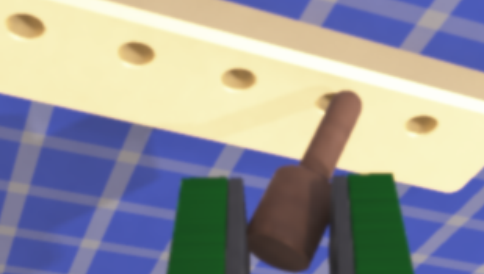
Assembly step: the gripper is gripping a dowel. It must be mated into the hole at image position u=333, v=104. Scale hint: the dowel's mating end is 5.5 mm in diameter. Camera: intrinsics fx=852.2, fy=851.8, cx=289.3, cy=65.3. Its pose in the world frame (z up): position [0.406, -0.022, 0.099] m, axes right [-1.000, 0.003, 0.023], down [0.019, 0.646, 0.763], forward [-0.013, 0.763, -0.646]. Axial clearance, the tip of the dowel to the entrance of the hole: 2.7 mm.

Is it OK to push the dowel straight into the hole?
No. Swing the dowel's rear end 25.0° right, pivoting on its tip. Move the dowel 3.3 mm left and 5.8 mm away from the camera. Then guide it straight in.
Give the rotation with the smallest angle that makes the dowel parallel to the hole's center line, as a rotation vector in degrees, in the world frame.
[2, -25, 0]
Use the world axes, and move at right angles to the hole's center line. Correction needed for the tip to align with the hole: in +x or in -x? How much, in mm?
+x, 2.8 mm
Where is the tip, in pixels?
(352, 94)
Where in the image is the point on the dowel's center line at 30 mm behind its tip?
(278, 245)
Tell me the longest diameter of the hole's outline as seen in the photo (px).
34 px
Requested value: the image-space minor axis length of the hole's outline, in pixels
21 px
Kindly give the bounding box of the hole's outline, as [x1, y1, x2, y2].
[316, 93, 350, 114]
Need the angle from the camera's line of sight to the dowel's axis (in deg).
55.1°
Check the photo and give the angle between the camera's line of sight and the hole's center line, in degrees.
52.5°
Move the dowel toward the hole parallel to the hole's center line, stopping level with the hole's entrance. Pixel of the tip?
(350, 81)
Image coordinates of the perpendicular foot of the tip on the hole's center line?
(334, 116)
